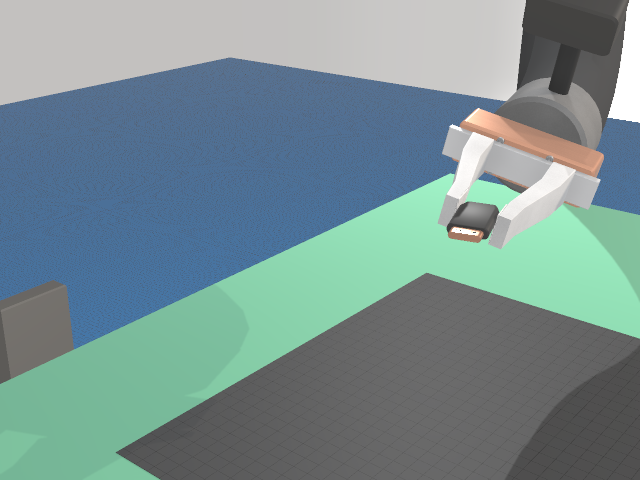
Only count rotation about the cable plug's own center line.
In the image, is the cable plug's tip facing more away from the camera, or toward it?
Toward
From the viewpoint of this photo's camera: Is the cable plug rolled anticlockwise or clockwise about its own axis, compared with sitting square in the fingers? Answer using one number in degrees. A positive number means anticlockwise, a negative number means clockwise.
12.8
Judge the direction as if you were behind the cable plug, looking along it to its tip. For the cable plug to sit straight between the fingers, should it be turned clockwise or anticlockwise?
Anticlockwise
